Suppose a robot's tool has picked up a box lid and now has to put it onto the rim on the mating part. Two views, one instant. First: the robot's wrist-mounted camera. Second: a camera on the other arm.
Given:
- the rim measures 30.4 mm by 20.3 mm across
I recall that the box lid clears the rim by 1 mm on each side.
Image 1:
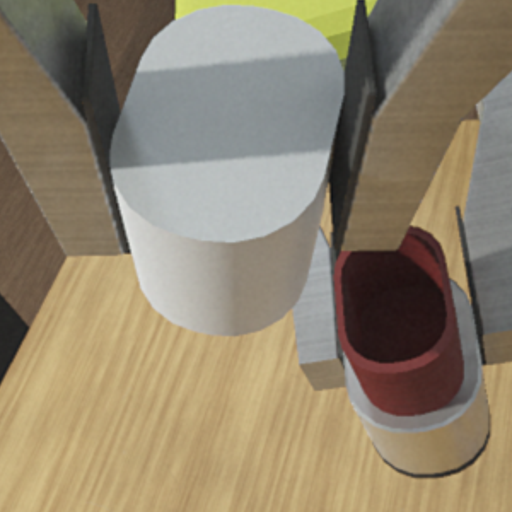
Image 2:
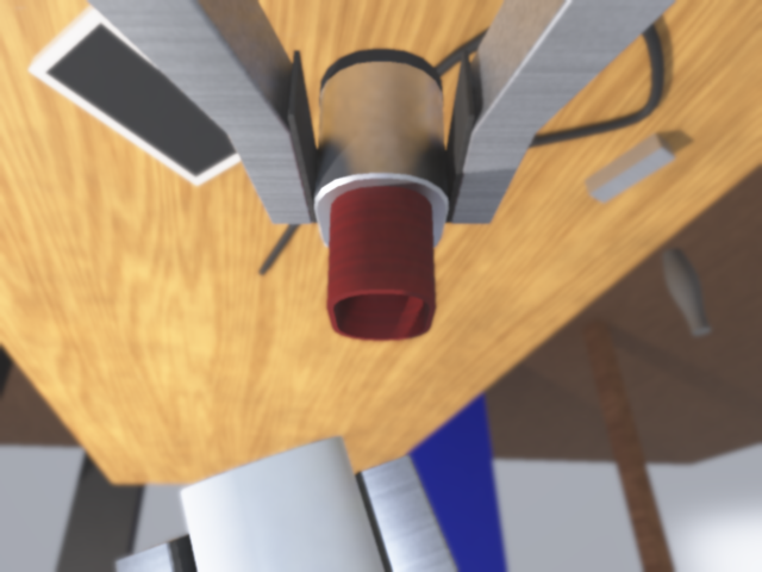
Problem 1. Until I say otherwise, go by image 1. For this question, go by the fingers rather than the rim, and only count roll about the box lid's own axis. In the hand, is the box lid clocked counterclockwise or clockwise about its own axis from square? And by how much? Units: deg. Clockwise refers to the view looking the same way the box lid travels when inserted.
clockwise, 15°
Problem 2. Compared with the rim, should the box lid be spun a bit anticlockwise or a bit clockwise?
anticlockwise
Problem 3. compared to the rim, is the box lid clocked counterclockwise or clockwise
clockwise
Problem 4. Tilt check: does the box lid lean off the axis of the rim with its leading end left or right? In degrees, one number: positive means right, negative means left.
-17
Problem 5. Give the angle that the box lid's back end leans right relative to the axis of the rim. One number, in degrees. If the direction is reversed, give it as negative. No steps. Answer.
17
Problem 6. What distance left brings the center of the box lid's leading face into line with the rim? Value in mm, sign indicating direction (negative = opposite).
-19.5
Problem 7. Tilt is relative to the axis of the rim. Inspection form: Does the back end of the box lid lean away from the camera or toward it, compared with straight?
The back end leans 10° toward the camera.
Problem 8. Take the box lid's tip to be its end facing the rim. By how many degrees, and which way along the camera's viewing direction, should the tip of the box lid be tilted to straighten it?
10° toward the camera
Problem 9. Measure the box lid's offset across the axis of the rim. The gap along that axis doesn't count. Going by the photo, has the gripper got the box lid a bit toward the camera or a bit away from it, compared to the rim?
A bit away from the camera, 6.7 mm.
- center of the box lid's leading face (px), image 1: [232, 230]
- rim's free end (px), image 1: [391, 295]
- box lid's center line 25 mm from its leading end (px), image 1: [229, 125]
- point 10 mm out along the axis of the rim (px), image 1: [382, 265]
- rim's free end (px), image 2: [381, 318]
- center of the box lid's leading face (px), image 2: [262, 464]
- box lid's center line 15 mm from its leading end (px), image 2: [286, 554]
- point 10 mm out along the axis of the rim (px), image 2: [381, 369]
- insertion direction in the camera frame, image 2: [0.00, -0.92, 0.38]
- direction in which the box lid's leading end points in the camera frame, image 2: [-0.33, -0.90, 0.28]
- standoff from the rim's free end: 26.9 mm
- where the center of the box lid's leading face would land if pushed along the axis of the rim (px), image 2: [274, 317]
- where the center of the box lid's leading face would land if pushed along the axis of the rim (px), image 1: [280, 312]
